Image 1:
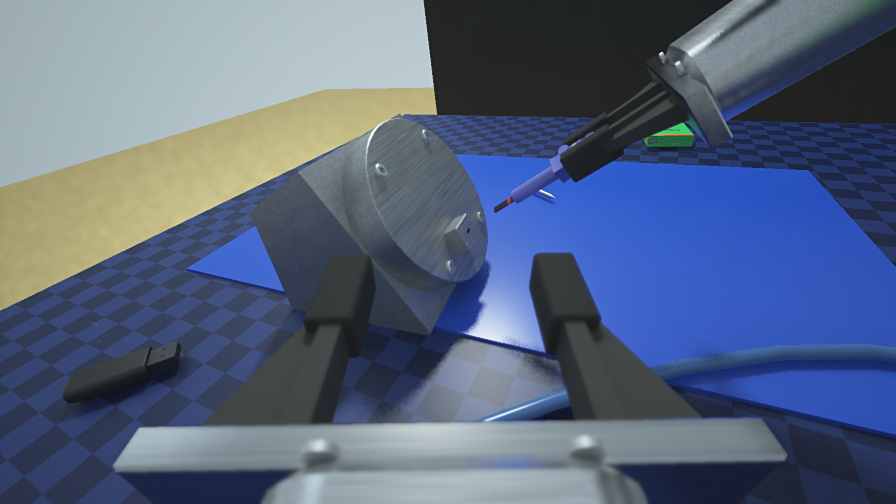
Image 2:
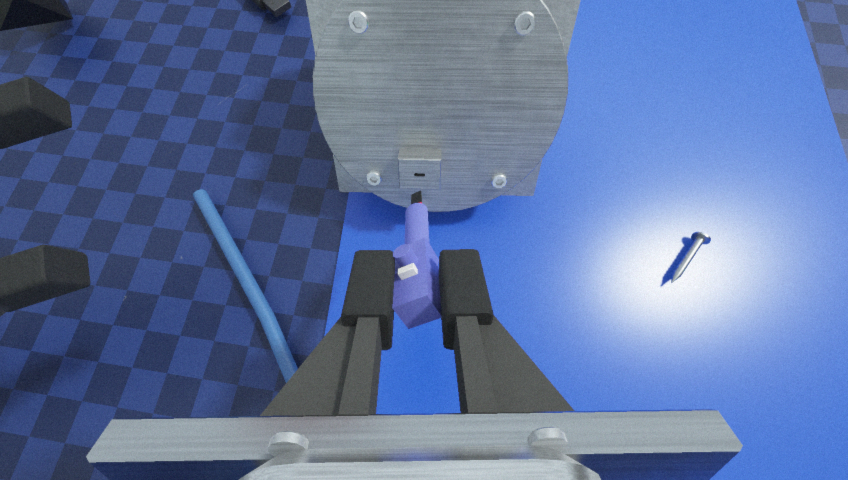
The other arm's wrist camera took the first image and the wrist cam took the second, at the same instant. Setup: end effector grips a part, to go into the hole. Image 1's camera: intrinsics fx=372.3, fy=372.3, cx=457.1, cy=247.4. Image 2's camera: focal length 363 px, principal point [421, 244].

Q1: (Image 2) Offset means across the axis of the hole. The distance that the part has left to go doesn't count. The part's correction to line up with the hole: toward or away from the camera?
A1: Away
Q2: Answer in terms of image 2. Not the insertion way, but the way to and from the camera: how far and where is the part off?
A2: 4 mm too close to the camera
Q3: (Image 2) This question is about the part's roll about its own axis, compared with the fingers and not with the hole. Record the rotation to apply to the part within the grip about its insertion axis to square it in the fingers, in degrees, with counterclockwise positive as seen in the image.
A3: -26°
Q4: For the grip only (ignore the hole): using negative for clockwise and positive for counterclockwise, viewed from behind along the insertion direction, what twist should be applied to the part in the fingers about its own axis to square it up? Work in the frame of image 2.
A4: -26°
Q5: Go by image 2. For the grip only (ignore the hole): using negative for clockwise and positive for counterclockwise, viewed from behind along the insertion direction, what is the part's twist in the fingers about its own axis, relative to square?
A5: 26°
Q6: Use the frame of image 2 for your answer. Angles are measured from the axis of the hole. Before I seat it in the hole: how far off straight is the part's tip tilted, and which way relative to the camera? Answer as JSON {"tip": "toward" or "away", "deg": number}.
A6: {"tip": "away", "deg": 6}
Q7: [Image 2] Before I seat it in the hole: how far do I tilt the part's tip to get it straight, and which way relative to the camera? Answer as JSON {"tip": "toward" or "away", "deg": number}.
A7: {"tip": "toward", "deg": 6}
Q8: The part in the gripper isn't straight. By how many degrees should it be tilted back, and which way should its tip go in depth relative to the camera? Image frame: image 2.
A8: 6°, tip toward the camera
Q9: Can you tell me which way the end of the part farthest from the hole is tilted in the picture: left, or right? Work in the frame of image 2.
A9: Right
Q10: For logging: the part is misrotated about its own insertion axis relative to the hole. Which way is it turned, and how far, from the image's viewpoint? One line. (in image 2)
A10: counterclockwise 26 degrees
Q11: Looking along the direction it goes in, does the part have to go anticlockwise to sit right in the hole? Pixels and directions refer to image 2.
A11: No
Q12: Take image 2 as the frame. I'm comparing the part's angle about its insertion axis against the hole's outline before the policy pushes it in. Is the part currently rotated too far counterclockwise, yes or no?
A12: Yes.
